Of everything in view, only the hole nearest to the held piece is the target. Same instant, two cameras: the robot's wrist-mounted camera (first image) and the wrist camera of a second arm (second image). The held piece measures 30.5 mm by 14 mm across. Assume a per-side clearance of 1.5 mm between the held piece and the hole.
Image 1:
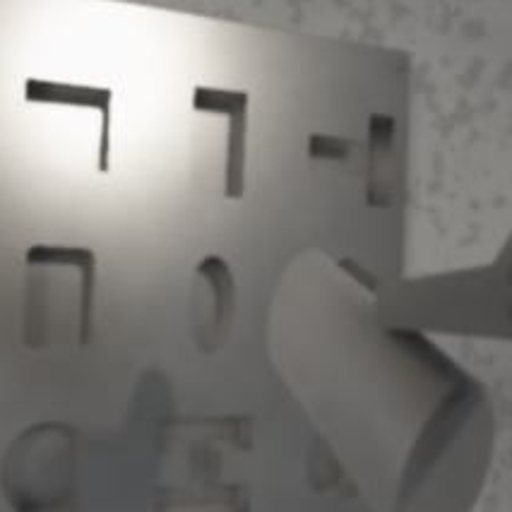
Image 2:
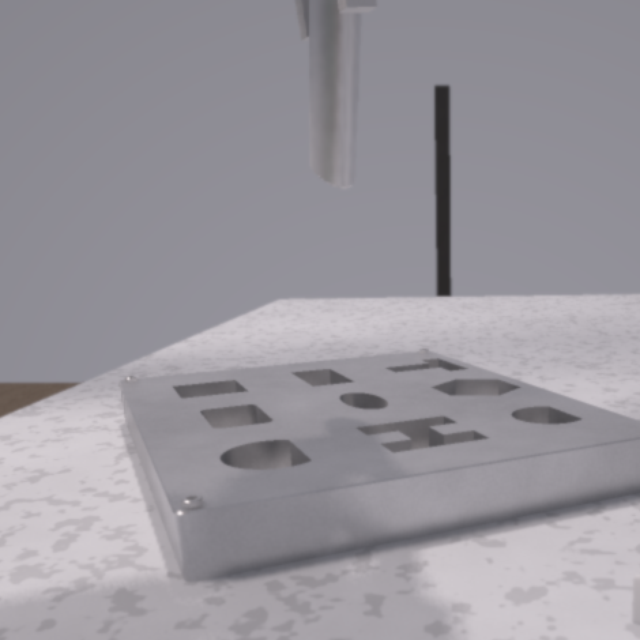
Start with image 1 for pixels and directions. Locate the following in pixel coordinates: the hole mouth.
[211, 304]
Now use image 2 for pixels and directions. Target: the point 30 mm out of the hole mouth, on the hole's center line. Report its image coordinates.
[359, 325]
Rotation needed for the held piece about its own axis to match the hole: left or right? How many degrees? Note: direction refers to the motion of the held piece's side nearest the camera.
0°
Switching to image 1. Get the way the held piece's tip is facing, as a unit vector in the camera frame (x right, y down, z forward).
[-0.20, -0.36, 0.91]
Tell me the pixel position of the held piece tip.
[297, 311]
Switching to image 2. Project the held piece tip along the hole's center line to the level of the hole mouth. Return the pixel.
[345, 403]
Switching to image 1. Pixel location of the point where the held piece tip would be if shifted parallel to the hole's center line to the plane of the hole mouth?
[189, 304]
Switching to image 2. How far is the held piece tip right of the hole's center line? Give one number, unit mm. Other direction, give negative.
-7.2
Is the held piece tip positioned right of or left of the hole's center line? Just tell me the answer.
left
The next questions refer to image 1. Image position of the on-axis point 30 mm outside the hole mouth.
[242, 305]
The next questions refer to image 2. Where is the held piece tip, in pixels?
[332, 174]
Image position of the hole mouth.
[363, 400]
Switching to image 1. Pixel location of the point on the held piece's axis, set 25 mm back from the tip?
[344, 363]
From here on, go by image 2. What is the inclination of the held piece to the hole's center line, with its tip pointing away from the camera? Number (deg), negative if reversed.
21
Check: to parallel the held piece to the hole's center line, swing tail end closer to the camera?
no
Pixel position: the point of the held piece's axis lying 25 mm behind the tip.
[333, 97]
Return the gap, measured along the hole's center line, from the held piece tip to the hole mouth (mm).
83.9
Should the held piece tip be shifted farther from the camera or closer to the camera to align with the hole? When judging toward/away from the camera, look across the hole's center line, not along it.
farther
